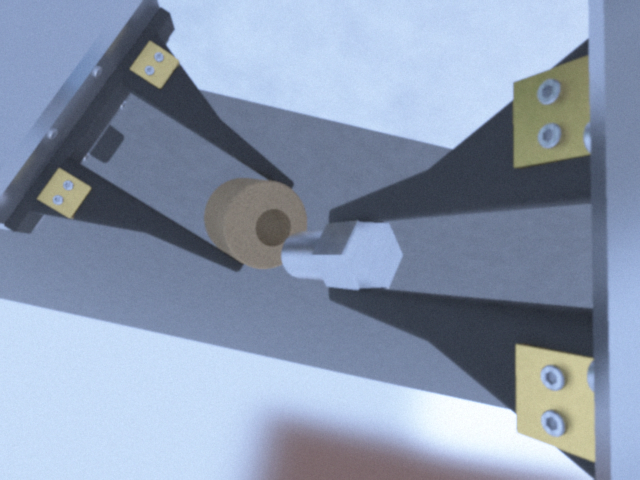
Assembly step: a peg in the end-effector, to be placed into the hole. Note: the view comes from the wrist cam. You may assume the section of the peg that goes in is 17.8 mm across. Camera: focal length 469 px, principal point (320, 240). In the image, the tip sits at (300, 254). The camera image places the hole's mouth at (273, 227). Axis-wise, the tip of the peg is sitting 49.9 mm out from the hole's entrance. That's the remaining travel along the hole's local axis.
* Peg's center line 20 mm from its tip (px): (328, 254)
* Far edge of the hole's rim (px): (289, 234)
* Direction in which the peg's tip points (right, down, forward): [-0.53, 0.03, 0.85]
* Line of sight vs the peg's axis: 29 deg
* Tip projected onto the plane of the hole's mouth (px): (256, 236)
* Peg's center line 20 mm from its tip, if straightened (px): (325, 265)

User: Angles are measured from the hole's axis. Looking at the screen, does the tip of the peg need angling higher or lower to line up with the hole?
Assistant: Higher

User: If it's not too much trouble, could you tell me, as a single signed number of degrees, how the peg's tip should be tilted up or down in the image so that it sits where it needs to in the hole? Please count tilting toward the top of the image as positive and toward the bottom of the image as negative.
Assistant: +11°

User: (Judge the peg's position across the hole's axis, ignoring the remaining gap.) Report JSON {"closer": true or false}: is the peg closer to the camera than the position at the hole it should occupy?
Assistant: {"closer": true}

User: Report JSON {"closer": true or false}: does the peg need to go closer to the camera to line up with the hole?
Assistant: {"closer": false}
